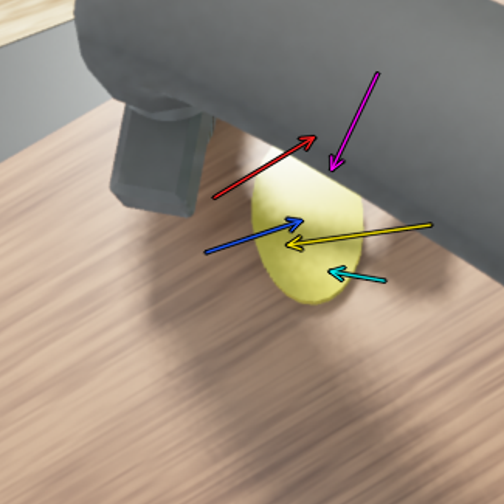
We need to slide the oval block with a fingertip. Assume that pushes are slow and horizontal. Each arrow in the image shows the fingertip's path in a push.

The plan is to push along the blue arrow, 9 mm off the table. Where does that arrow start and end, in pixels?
From (206, 252) to (301, 221)

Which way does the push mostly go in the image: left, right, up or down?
right

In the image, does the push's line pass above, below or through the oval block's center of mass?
Through it

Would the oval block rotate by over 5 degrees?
No.
